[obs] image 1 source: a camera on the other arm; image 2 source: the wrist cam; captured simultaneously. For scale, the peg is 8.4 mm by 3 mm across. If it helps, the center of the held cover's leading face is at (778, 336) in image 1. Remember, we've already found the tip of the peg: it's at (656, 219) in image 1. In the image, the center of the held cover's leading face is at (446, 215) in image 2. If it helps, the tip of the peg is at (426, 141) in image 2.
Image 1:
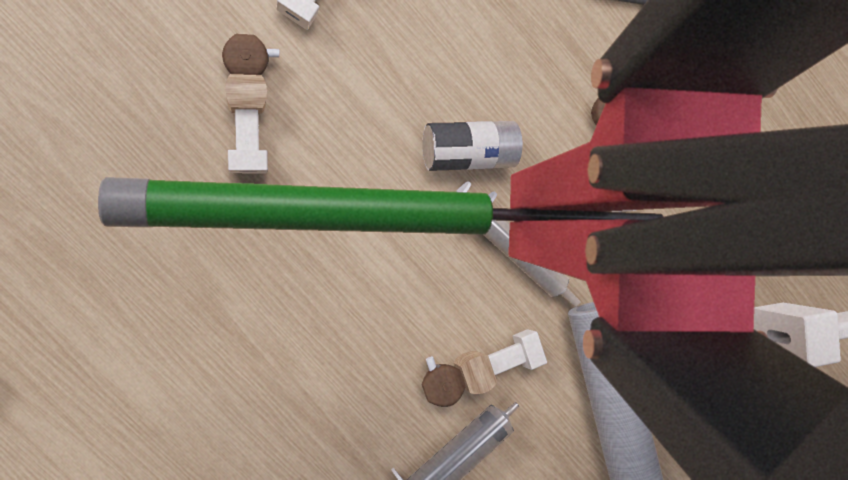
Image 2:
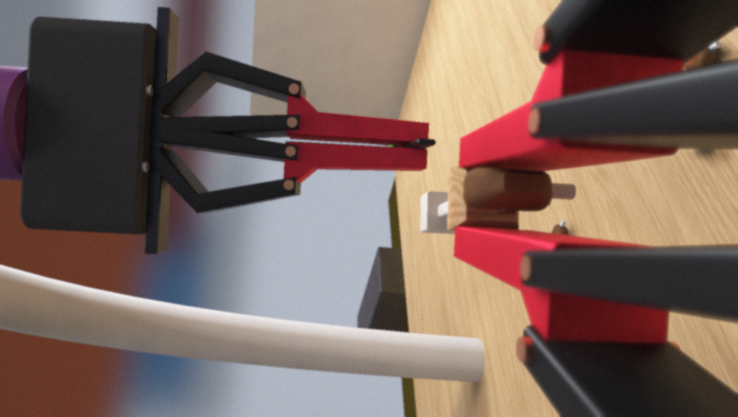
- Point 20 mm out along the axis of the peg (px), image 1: (724, 221)
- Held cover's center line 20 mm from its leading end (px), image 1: (839, 325)
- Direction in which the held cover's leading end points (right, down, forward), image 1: [-0.96, 0.12, -0.24]
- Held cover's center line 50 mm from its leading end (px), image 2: (494, 195)
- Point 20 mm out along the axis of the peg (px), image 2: (438, 136)
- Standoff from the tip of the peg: 38 mm
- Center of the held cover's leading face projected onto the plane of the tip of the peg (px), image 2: (422, 212)
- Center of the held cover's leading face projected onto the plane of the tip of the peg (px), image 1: (653, 338)
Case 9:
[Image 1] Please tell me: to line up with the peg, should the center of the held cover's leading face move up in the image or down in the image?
Up
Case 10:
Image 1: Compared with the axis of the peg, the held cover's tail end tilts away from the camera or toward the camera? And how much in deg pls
Toward, 1°
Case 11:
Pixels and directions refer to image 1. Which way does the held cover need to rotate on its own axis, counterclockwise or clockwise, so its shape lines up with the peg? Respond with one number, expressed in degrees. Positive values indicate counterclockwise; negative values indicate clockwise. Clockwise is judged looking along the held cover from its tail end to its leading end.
0
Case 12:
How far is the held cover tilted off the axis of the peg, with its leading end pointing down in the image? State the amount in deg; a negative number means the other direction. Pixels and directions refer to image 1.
8
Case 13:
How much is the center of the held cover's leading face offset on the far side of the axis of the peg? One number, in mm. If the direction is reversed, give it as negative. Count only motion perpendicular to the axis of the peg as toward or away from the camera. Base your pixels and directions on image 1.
2
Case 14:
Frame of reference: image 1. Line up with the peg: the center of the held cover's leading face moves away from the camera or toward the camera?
Toward
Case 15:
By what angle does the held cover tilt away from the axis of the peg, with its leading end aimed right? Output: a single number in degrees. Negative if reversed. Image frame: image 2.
0
